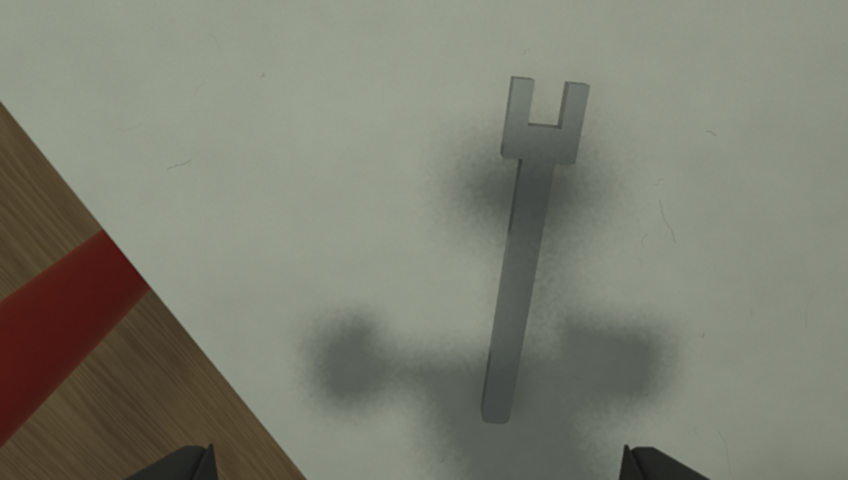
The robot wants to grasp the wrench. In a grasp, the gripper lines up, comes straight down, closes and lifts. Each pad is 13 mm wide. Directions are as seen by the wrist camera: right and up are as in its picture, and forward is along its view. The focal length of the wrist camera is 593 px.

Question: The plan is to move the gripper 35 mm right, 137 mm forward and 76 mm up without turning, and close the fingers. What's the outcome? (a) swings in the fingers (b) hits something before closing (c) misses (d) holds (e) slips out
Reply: c

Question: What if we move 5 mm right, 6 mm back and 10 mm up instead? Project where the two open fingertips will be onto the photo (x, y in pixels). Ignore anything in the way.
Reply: [235, 428] and [661, 429]

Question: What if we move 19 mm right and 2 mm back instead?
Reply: [314, 474] and [721, 474]

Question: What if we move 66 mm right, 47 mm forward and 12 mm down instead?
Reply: [523, 445] and [805, 446]

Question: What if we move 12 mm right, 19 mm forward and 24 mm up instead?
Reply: [302, 327] and [647, 329]

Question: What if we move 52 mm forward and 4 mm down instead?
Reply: [282, 412] and [558, 413]

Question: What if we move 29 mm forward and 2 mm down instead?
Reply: [260, 429] and [579, 430]
